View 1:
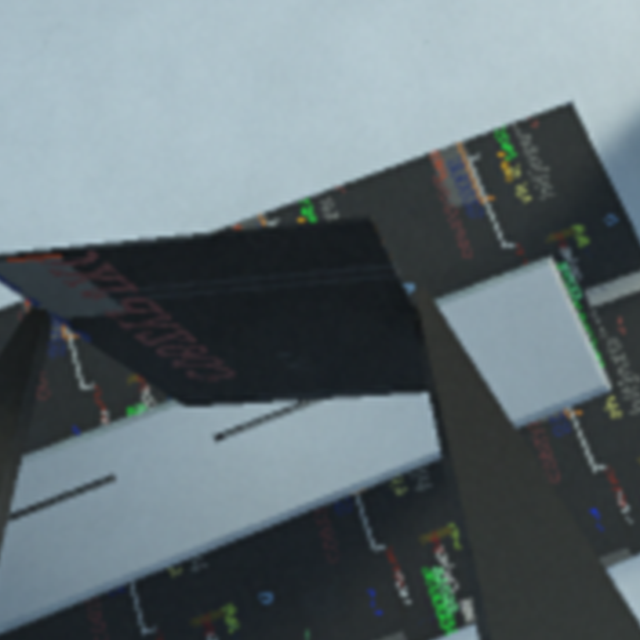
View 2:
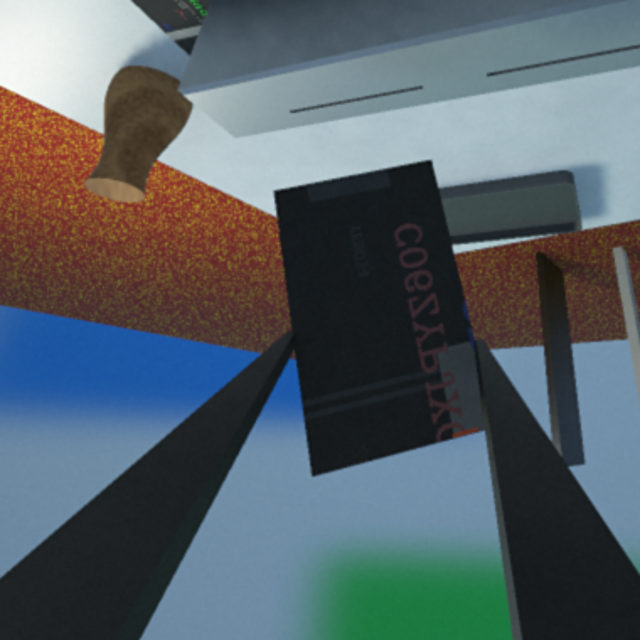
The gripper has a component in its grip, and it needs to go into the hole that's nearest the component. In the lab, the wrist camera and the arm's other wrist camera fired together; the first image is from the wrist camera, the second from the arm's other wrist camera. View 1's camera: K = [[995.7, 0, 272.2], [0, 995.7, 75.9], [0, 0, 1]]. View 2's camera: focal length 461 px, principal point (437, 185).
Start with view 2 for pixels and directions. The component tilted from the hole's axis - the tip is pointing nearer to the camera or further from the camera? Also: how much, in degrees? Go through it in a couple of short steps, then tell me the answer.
If it were straight, the component would be seen about 61° from end-on
It's seen about 71° from end-on
Its back end leans 71 - 61 = 10° further from the camera, so its tip points nearer to the camera
=> Nearer, 10 deg

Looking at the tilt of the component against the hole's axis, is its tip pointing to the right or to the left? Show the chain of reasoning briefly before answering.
Tip at (354, 174)
50 mm back along its center line: (382, 324)
If it were straight, that would be at (335, 325)
The difference has a component of 47.6 px to the right
At about 3.37 px/mm, that's 47.6 / 3.37 = 14.1 mm
Its back end leans asin(14.1 / 50) = 16° that way, so its tip points to the left
=> Left

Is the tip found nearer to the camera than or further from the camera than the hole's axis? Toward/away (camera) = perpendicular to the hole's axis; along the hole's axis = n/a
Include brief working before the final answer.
Tip at (354, 174), hole at (354, 100)
Gap along the axis ≈ 33.0 mm
Pushed straight in, it lands at (363, 98)
Its miss has a component of 3.3 px nearer to the camera
Scale that way ≈ 1.67 px/mm
Offset = 3.3 / 1.67 = 2.0 mm
=> Nearer

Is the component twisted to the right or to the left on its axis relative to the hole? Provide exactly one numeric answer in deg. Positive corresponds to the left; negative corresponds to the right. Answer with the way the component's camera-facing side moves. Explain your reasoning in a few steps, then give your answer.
Across its tip, its midline runs from (277, 189) to (427, 160)
Matched to the hole, that would run from (288, 195) to (424, 152)
So it's rolled about 19° to the right
=> -19
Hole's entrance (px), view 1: (326, 395)
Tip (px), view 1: (315, 398)
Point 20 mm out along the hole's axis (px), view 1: (330, 392)
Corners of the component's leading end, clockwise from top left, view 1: (192, 403), (445, 387), (445, 392), (192, 407)
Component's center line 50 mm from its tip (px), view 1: (242, 323)
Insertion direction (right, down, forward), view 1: [0.01, 0.33, 0.94]
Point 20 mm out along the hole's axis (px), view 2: (348, 144)
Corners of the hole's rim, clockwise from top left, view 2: (291, 110), (420, 86), (421, 88), (293, 112)
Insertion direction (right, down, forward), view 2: [0.02, -0.88, 0.48]
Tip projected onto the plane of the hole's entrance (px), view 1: (311, 402)
